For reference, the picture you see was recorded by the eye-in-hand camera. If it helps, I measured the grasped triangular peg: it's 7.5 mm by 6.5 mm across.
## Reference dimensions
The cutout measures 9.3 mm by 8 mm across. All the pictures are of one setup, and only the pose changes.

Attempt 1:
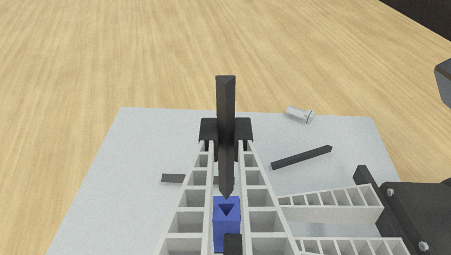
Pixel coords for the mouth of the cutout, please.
(226, 207)
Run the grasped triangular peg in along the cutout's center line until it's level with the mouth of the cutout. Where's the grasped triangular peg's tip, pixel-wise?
(226, 207)

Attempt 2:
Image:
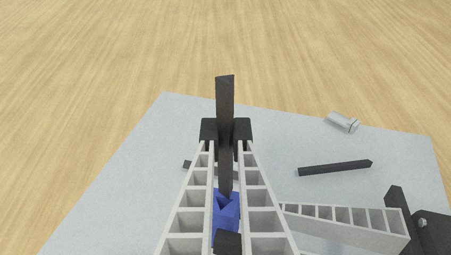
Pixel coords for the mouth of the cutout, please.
(223, 201)
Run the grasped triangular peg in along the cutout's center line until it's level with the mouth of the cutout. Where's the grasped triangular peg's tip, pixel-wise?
(226, 196)

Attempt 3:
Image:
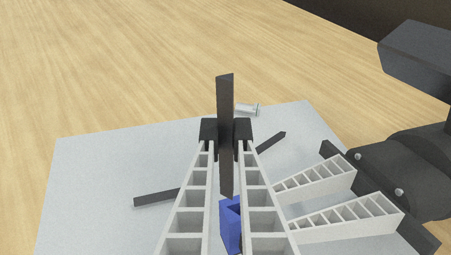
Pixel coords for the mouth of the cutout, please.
(236, 207)
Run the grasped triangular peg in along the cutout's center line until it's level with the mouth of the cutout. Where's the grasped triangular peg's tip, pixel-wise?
(228, 209)

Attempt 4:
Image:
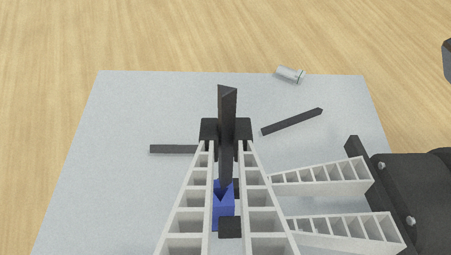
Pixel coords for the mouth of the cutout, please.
(219, 192)
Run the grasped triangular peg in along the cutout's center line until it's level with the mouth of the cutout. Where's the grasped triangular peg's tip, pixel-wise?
(224, 185)

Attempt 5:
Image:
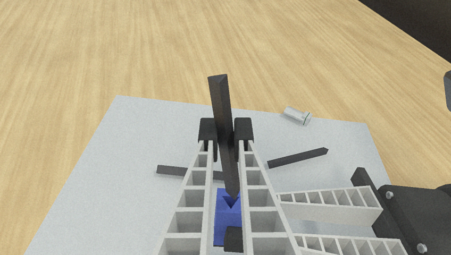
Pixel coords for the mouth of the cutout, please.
(230, 200)
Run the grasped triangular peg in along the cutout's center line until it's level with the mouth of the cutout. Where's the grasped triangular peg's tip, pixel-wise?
(232, 202)

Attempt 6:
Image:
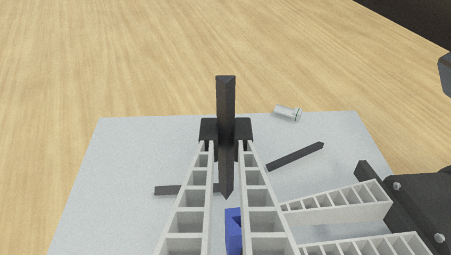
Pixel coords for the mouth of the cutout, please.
(241, 220)
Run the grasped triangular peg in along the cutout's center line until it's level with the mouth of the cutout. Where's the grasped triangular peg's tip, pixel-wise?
(226, 204)

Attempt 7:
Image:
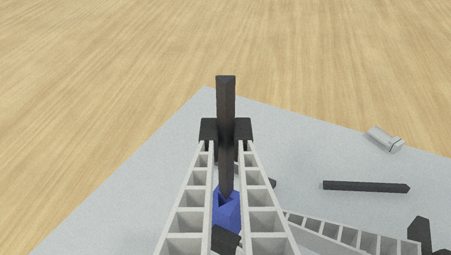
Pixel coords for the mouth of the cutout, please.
(223, 199)
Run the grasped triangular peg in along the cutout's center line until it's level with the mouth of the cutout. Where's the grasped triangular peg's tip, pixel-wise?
(226, 195)

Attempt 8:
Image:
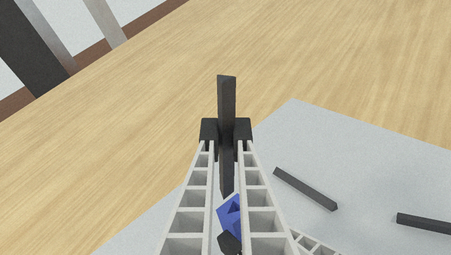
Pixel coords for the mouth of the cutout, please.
(235, 207)
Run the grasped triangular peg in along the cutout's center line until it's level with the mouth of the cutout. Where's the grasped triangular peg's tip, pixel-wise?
(231, 211)
